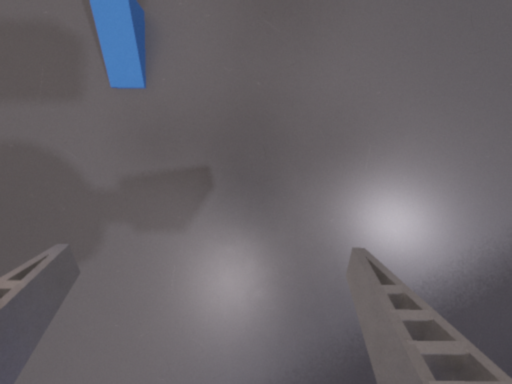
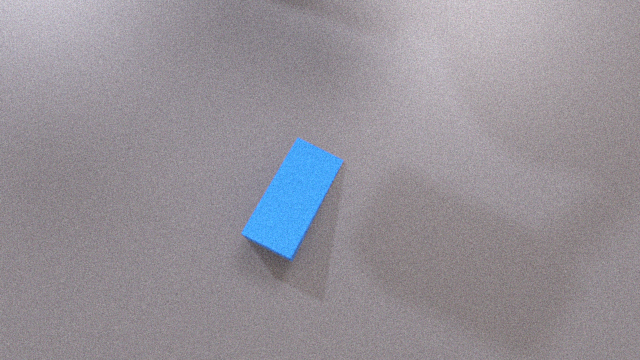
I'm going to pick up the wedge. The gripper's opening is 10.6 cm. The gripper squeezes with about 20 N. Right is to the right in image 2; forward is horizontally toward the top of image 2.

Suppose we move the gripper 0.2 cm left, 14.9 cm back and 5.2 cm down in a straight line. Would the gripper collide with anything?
No.
